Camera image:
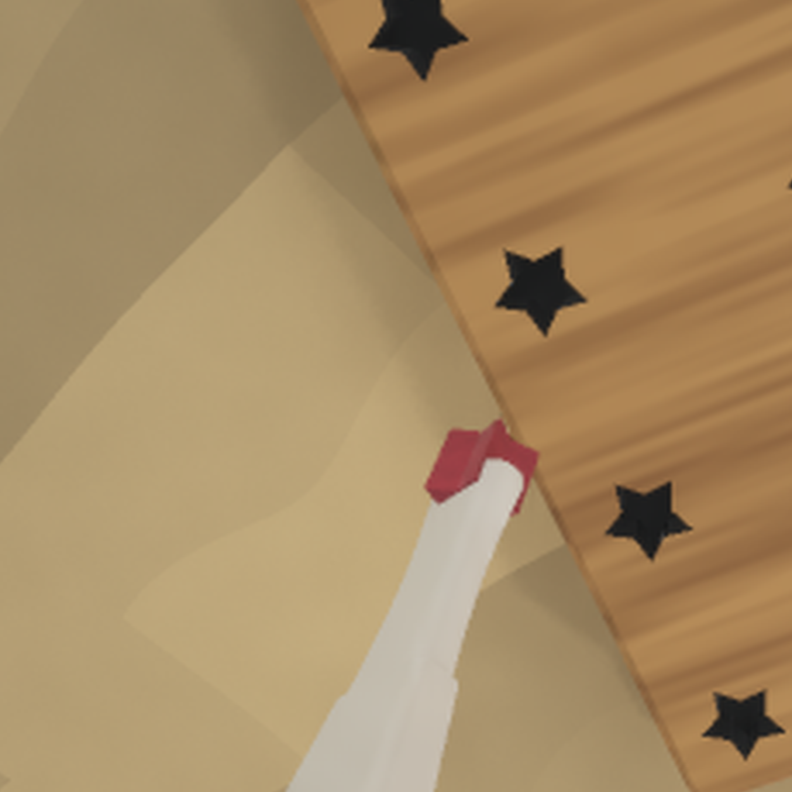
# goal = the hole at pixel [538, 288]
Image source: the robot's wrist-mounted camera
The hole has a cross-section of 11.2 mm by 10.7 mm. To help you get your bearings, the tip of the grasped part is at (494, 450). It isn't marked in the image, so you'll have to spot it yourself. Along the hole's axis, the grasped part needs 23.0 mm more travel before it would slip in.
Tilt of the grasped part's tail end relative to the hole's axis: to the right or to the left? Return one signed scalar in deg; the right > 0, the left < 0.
-5
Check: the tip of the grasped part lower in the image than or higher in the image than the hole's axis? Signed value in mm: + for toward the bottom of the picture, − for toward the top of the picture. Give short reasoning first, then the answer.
Tip at (494, 450), hole at (538, 288)
Gap along the axis ≈ 23.0 mm
Pushed straight in, it lands at (535, 387)
Its miss has a component of 99.3 px toward the bottom of the picture
Scale that way ≈ 8.37 px/mm
Offset = 99.3 / 8.37 = 11.9 mm
So: 11.9
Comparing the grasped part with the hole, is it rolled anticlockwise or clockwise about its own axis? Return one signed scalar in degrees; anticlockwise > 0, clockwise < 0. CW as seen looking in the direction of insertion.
15
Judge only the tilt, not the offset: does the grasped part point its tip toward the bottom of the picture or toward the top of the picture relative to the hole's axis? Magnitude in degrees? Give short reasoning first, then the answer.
Tip at (494, 450)
30 mm back along its center line: (405, 671)
If it were straight, that would be at (416, 567)
The difference has a component of 116.0 px toward the bottom of the picture
At about 10.7 px/mm, that's 116.0 / 10.7 = 10.8 mm
Its tail end leans asin(10.8 / 30) = 21° that way, so its tip points toward the top of the picture
So: up, 21°
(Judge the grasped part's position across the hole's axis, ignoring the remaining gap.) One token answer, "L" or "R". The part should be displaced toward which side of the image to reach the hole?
R
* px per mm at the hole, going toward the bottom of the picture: 8.6
